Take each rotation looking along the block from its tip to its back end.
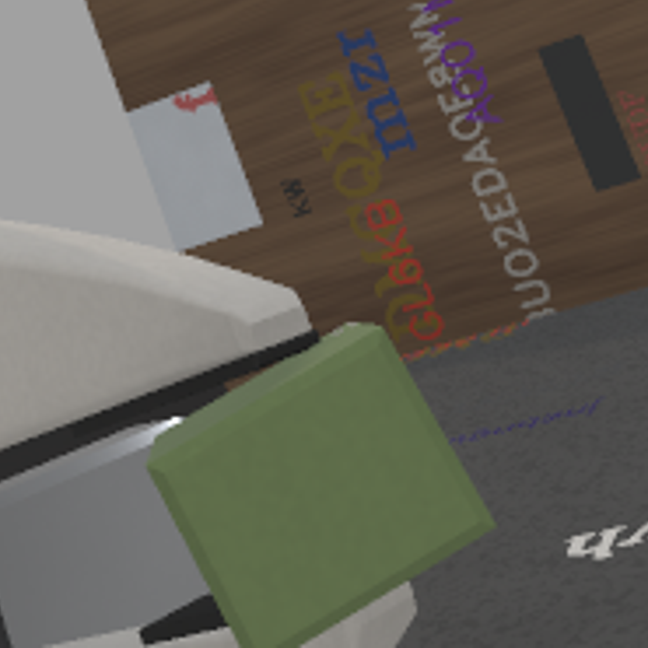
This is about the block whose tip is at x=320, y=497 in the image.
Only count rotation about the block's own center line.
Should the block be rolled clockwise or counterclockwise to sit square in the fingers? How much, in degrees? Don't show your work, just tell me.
9° clockwise
